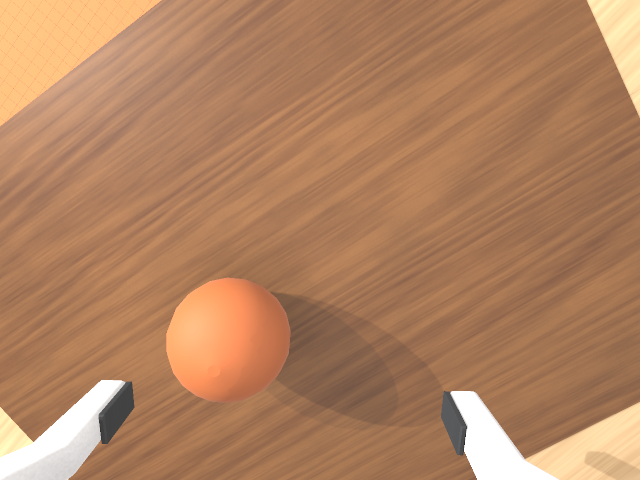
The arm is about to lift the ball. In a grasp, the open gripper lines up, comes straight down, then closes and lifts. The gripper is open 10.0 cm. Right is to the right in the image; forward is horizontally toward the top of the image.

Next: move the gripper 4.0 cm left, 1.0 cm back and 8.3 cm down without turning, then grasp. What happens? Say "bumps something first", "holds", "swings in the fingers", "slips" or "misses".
slips

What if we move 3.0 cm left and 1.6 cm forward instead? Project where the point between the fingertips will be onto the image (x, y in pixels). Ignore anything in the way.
(192, 354)
